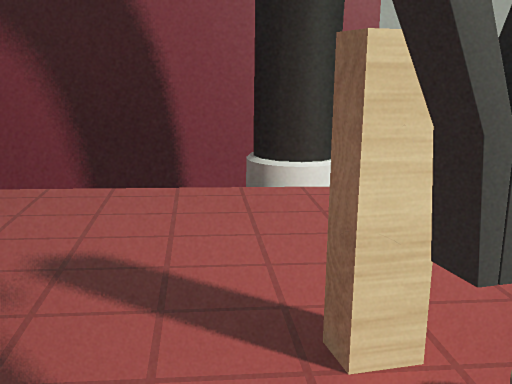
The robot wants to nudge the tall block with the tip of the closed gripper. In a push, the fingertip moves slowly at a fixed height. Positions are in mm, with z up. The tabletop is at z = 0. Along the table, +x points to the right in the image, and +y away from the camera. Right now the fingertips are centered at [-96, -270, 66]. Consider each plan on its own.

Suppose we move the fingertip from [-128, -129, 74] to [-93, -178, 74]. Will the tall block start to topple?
Yes

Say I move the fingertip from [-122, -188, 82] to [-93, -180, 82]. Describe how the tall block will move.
It starts to tip over.
